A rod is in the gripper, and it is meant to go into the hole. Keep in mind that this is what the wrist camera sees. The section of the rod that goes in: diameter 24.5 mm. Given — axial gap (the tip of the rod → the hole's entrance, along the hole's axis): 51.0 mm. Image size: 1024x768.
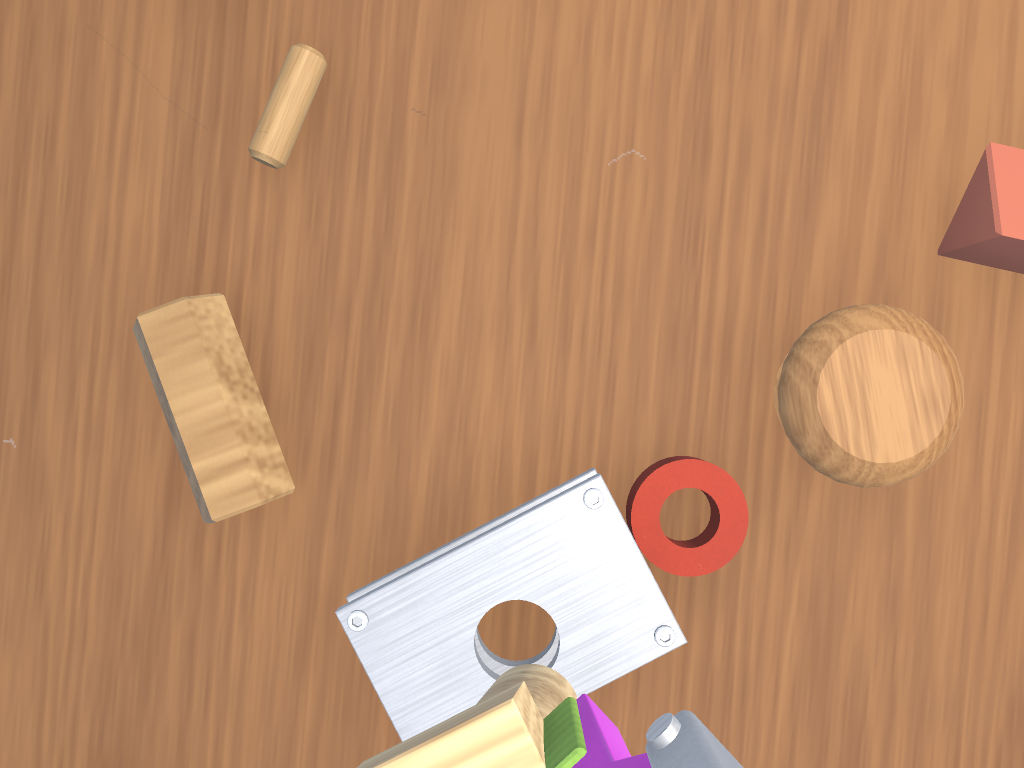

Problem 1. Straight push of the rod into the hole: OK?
Not yet. Swing the rod's rear end 8° to the right and 9° away from the viewer, pivoting on its tip. Move the rod 3.7 mm to the left and 2.7 mm toward the viewer. Then guide it straight in.
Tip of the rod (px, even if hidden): (533, 712)
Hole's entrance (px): (516, 642)
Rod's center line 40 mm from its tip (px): (511, 755)
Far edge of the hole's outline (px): (518, 685)
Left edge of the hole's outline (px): (474, 644)
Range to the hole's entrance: 28.4 cm
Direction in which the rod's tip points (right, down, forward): [0.14, 0.14, 0.98]
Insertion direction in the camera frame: [0.00, 0.00, 1.00]
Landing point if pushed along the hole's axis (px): (529, 650)
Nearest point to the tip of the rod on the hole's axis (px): (518, 702)
